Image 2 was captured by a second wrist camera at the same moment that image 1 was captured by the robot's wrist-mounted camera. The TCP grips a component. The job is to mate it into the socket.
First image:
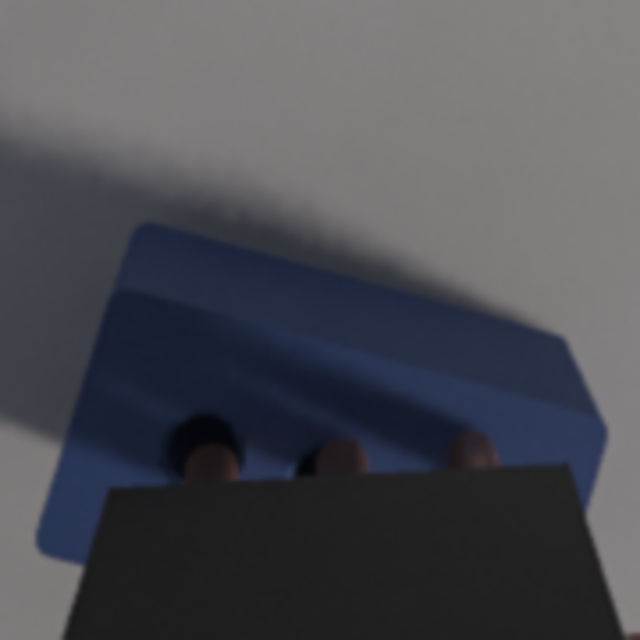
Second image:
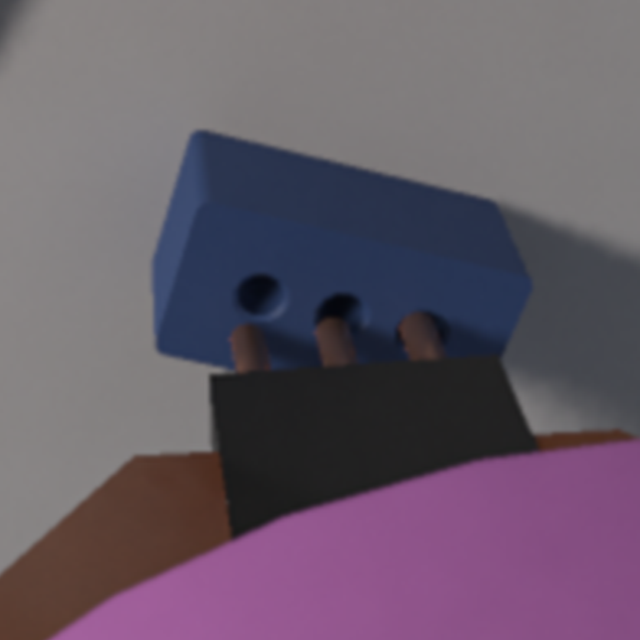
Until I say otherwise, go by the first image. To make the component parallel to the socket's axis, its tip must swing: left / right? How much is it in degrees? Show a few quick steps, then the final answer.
Tip at (342, 463)
20 mm back along its center line: (342, 617)
If it were straight, that would be at (352, 615)
The difference has a component of 9.5 px left
At about 19.84 px/mm, that's 9.5 / 19.84 = 0.5 mm
Its tail end leans asin(0.5 / 20) = 1° that way, so its tip points right
So: left, 1°
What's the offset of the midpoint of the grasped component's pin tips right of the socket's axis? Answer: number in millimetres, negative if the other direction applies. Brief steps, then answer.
Tip at (342, 463), socket at (327, 485)
Gap along the axis ≈ 0.4 mm
Pushed straight in, it lands at (342, 460)
Its miss has a component of 16.6 px right
Scale that way ≈ 16.23 px/mm
Offset = 16.6 / 16.23 = 1.0 mm
So: 1.0
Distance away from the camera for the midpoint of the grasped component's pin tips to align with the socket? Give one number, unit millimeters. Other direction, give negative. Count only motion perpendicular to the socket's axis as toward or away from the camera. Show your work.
The first image: tip at (342, 463), socket at (327, 485)
The second image: tip at (332, 332), socket at (342, 316)
Let g be the gap along the axis, d the offset away from the first image's camera, and s the offset to the right in the first image
s ≈ 1.0 mm
In the first image it looks -1.2 mm out along the axis: 0.36 g + 0.93 d - 0.01 s = -1.2
In the second image it looks 1.2 mm out along the axis: 0.51 g - 0.85 d - 0.15 s = 1.2
Solving: g = 0.3 mm, d = -1.4 mm
So: 1.4
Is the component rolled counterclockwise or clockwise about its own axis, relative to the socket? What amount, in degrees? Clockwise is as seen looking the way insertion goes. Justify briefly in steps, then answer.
Across its tip, its midline runs from (188, 471) to (494, 455)
Matched to the socket, that would run from (195, 422) to (487, 503)
So it's rolled about 18° counterclockwise
So: counterclockwise, 18°
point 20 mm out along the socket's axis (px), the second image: (369, 434)
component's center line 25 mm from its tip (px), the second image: (373, 484)
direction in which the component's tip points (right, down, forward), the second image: [-0.05, -0.55, 0.83]
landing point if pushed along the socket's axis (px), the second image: (331, 330)
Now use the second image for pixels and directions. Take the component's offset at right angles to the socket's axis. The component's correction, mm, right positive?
1.2 mm
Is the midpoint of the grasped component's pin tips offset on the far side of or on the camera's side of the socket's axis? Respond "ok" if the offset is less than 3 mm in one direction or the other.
ok
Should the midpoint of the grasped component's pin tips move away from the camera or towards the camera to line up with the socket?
towards
